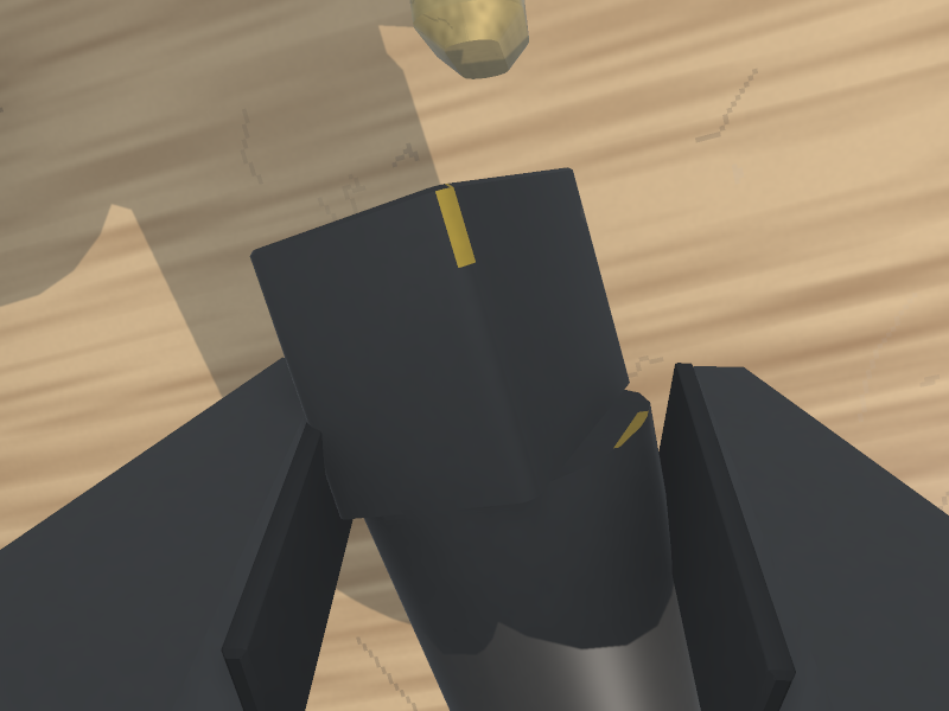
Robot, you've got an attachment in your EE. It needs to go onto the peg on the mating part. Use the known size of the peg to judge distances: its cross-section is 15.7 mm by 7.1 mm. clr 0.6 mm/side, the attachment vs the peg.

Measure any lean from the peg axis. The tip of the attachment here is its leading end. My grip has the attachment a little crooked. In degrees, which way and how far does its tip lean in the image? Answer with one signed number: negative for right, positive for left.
9°

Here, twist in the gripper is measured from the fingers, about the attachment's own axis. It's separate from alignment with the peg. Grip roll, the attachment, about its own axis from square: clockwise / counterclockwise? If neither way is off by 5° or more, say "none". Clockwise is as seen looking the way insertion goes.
Counterclockwise

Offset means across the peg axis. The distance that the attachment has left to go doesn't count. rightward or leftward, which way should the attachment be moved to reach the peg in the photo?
rightward

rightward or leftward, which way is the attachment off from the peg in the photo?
leftward

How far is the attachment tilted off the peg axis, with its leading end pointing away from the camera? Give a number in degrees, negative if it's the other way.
1

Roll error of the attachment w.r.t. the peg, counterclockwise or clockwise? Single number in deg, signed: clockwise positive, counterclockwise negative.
-19

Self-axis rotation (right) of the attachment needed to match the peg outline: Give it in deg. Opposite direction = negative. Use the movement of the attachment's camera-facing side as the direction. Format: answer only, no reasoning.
19

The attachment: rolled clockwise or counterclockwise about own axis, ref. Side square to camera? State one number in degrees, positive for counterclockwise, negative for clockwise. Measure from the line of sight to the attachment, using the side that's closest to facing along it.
29
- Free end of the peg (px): (479, 61)
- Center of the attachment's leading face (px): (429, 204)
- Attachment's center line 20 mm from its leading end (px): (505, 456)
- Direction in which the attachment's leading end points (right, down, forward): [-0.29, -0.94, -0.16]
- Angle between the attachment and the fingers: 66°
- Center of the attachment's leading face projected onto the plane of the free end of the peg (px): (410, 72)
